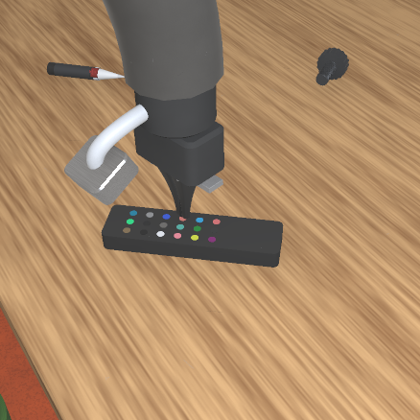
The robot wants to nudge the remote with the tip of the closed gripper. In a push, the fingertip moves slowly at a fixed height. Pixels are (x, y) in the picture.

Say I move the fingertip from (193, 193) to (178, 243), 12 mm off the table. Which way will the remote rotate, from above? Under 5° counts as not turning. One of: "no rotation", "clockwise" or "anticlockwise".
anticlockwise
